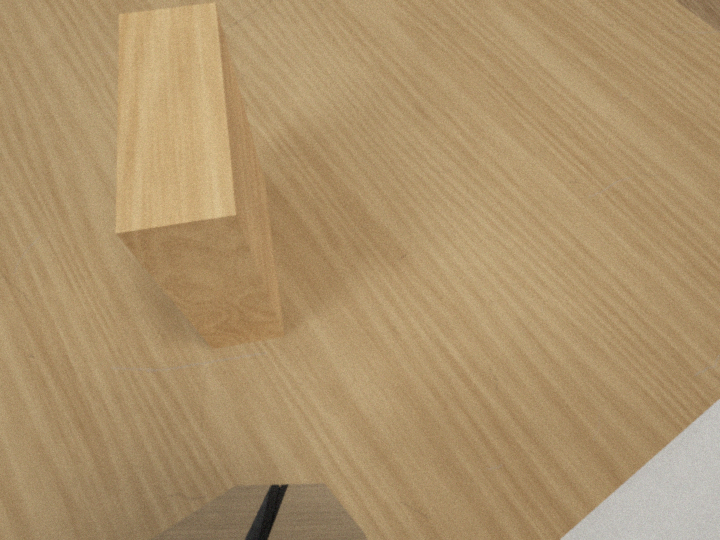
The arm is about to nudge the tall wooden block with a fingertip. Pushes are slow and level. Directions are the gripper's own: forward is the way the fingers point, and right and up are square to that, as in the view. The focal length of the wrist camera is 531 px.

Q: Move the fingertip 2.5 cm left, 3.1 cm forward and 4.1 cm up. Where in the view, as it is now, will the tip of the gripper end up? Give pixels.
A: (189, 280)

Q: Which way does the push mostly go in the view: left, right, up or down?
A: up

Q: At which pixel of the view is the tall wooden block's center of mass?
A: (213, 198)

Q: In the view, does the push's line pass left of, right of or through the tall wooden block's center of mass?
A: Left of it

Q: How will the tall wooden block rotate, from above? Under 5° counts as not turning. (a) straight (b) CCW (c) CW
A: c

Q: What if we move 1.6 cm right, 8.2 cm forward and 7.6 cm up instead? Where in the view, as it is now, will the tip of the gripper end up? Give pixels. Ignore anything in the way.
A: (350, 138)

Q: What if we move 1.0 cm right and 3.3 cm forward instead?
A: (333, 422)
